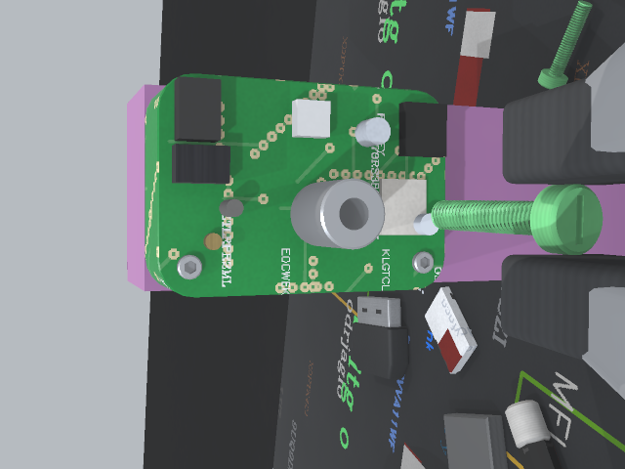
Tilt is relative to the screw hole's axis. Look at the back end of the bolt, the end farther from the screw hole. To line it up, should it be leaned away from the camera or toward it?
Toward it

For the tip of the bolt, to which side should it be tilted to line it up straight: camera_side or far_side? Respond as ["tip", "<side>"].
["tip", "far_side"]
